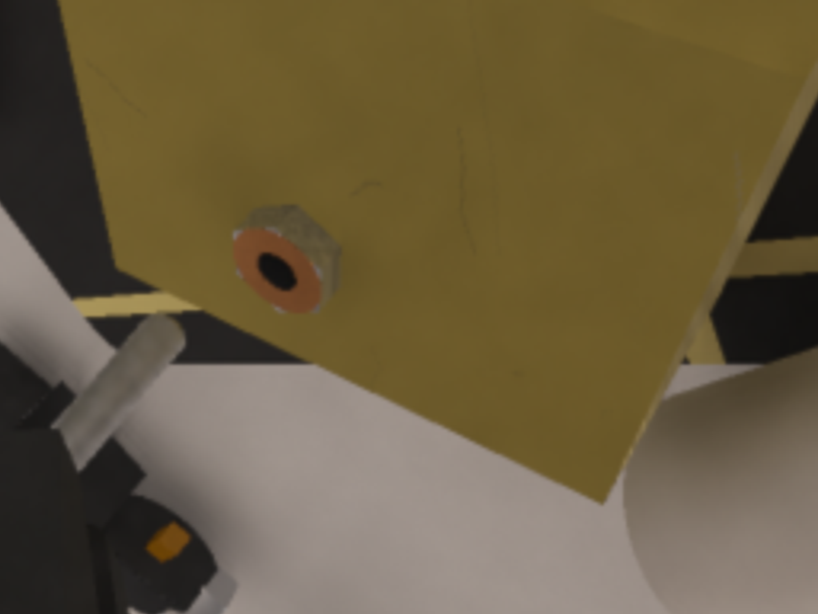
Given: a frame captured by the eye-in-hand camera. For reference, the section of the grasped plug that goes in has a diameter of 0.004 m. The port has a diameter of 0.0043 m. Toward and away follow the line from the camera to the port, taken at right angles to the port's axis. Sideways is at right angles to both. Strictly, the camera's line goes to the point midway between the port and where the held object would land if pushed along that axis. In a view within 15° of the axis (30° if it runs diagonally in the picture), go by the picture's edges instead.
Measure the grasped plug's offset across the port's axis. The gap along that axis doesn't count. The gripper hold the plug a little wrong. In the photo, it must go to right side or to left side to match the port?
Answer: Right side

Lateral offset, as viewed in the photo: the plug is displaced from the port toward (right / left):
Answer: Left

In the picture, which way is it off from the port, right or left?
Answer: left
